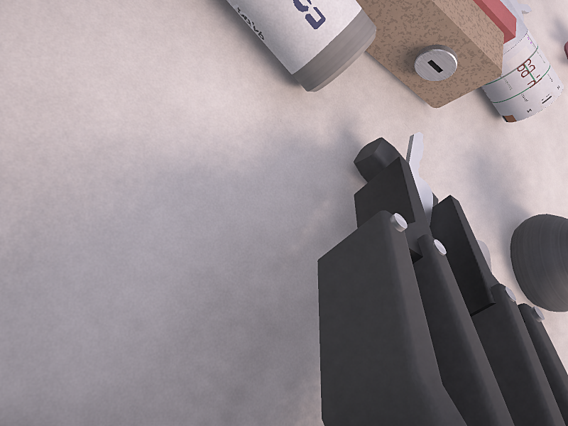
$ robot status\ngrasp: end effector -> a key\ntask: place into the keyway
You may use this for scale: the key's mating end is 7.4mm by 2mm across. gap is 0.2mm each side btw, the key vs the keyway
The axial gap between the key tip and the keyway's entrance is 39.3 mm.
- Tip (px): (419,134)
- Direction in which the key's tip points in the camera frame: [0.26, -0.85, 0.46]
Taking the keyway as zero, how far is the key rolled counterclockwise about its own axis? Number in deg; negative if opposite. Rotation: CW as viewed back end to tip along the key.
0
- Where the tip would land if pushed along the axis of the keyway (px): (430,62)
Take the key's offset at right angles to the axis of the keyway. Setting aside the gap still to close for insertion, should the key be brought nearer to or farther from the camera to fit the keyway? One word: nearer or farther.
farther
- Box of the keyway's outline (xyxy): [427, 59, 443, 73]
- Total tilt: 0°
